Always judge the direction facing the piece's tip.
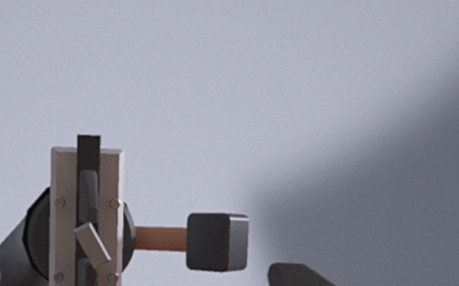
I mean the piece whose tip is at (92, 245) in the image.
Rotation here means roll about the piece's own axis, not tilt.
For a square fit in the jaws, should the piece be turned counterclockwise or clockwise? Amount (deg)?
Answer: 30° clockwise
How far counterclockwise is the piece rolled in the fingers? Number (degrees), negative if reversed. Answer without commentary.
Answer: 30
